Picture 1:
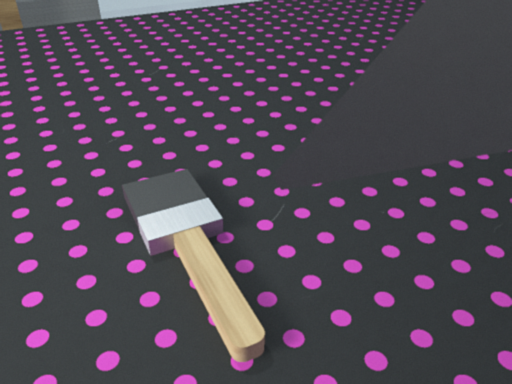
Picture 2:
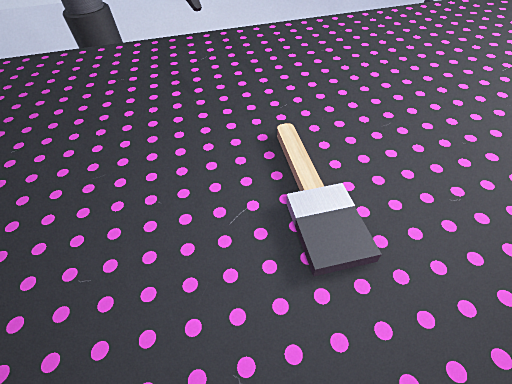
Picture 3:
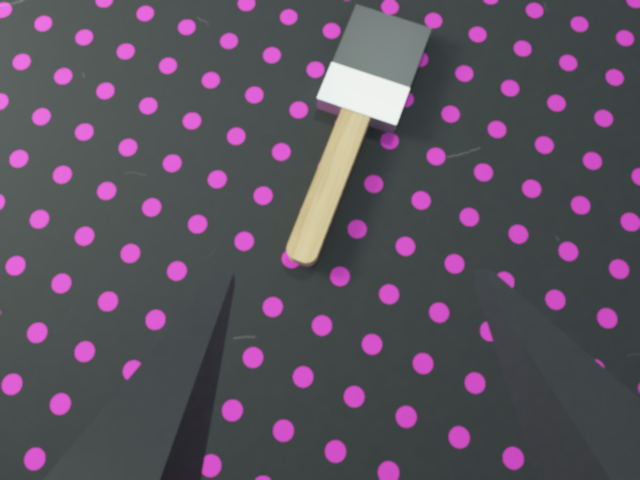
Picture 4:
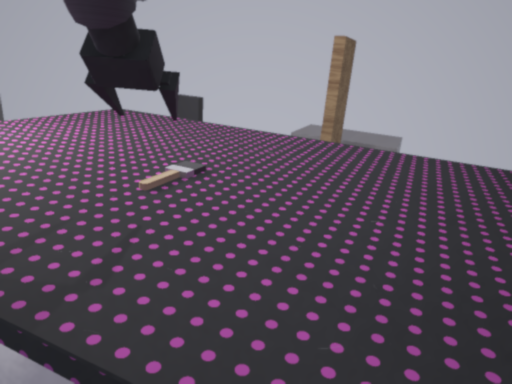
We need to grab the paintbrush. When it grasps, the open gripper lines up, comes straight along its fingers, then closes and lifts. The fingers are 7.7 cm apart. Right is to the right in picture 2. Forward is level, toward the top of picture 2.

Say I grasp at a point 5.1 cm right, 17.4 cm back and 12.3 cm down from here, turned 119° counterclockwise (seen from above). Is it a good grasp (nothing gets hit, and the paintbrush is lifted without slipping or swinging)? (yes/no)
no
